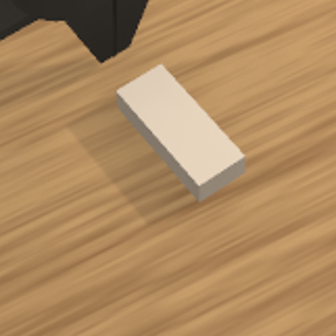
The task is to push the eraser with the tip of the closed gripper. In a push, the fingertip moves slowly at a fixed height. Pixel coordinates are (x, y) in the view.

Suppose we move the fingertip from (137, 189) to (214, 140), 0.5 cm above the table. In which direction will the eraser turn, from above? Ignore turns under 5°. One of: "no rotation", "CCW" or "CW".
CCW

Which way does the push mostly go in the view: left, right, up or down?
right
